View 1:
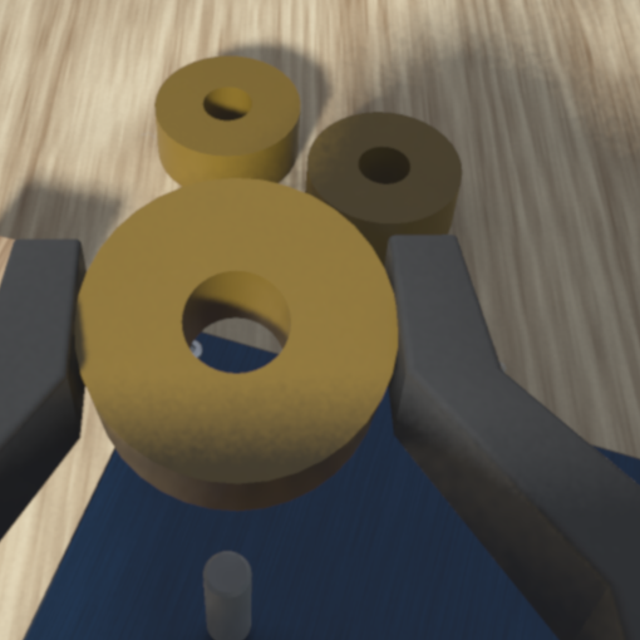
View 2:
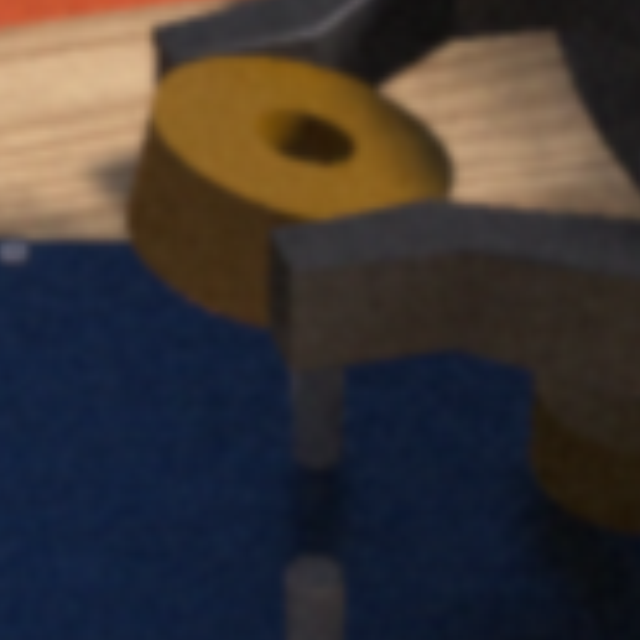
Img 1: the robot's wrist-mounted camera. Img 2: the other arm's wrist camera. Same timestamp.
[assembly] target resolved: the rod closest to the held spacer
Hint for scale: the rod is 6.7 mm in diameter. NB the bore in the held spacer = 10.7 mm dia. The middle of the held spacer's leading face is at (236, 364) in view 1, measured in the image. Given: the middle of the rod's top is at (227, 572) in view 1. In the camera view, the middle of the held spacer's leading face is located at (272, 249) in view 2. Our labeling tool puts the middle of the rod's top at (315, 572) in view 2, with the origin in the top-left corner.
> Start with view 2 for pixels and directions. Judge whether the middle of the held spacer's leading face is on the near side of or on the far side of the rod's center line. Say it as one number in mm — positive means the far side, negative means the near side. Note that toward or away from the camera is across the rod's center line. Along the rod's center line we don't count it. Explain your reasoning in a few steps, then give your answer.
View 2: bottom at (272, 249), rod at (315, 572)
View 1: bottom at (236, 364), rod at (227, 572)
Let g be the gap along the axis, d the offset away from view 2's camera, and s the offset to the right in view 2
s ≈ -4.5 mm
In view 2 it looks 33.4 mm out along the axis: 0.73 g + 0.68 d + 0.01 s = 33.4
In view 1 it looks 1.6 mm across the axis (right is positive): 0.94 d - 0.35 s = 1.6
Solving: g = 45.8 mm, d = 0.0 mm
Answer: 0.0
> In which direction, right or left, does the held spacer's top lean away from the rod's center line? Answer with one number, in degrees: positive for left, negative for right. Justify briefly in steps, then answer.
Bottom at (272, 249)
10 mm back along its center line: (296, 166)
If it were straight, that would be at (272, 168)
The difference has a component of 24.4 px right
At about 9.9 px/mm, that's 24.4 / 9.9 = 2.5 mm
Its top leans asin(2.5 / 10) = 14° that way, so its bottom points left
Answer: -14
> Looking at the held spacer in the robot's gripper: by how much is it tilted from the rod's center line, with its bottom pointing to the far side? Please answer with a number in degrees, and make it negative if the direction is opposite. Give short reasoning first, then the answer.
If it were straight, the held spacer would be seen about 54° from end-on
It's seen about 60° from end-on
Its top leans 60 - 54 = 6° to the far side, so its bottom points to the near side
Answer: -6
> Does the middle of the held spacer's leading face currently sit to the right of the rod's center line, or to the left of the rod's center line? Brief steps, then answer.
Bottom at (272, 249), rod at (315, 572)
Gap along the axis ≈ 45.6 mm
Pushed straight on, it lands at (276, 572)
Its miss has a component of 38.5 px left
Scale that way ≈ 8.65 px/mm
Offset = 38.5 / 8.65 = 4.5 mm
Answer: Left
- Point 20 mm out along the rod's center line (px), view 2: (315, 439)
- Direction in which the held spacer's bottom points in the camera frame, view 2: [-0.25, 0.75, 0.61]
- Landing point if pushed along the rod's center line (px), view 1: (237, 543)
